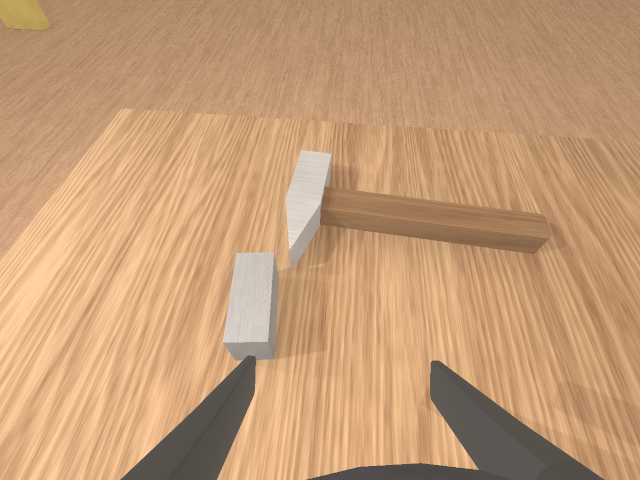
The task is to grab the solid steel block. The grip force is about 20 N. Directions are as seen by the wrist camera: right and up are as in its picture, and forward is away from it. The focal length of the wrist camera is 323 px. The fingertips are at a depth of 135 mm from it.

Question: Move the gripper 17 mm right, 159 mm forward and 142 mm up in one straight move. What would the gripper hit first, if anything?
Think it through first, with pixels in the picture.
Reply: Path of the gripper's tip: (342, 376) to (349, 146)
Height above the table: 94 mm to 48 mm
Nothing is in the way.
Answer: Nothing

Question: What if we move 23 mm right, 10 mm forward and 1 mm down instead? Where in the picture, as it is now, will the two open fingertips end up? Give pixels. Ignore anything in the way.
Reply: (311, 367) and (475, 371)

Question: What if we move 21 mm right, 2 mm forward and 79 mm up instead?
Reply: (305, 186) and (477, 190)

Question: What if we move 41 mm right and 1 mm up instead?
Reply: (354, 371) and (529, 375)

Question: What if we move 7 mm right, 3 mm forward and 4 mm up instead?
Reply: (274, 362) and (445, 366)
